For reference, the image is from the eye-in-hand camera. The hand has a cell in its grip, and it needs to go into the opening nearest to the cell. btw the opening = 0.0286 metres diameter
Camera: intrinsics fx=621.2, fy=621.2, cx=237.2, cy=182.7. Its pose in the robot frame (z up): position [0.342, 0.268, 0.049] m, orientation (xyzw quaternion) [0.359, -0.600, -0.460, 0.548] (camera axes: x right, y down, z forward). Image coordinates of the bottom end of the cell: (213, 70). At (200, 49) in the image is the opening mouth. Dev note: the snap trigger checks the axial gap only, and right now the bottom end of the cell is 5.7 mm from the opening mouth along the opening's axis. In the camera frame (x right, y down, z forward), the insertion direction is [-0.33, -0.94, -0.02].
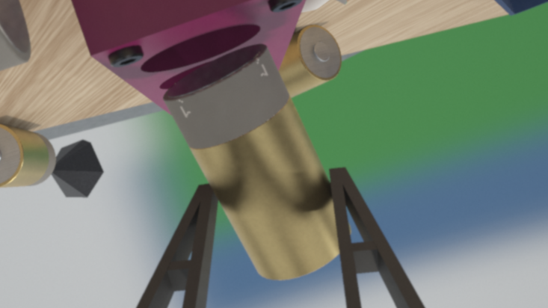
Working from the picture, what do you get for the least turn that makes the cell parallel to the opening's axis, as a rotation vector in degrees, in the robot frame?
[-5, 21, 0]

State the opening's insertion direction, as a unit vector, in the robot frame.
[0.00, 0.00, -1.00]

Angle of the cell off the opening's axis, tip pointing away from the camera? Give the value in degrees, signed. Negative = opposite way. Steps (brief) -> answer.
If it were straight, the cell would be seen about 81° from end-on
It's seen about 101° from end-on
Its tail end leans 101 - 81 = 20° away from the camera, so its tip points towards the camera
Final answer: -20

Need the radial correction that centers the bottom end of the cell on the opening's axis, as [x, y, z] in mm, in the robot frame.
[-2.1, 1.5, 0.0]

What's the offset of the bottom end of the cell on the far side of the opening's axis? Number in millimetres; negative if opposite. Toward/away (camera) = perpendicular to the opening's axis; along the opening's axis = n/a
-2.3

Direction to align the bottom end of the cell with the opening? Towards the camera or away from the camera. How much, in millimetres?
2.3 mm away
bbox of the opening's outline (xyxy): [140, 24, 260, 72]
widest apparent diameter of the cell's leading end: 117 px
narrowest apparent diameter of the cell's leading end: 22 px
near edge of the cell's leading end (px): (220, 80)
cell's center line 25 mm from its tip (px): (260, 164)
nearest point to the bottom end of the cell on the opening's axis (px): (209, 73)
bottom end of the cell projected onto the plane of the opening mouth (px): (205, 46)
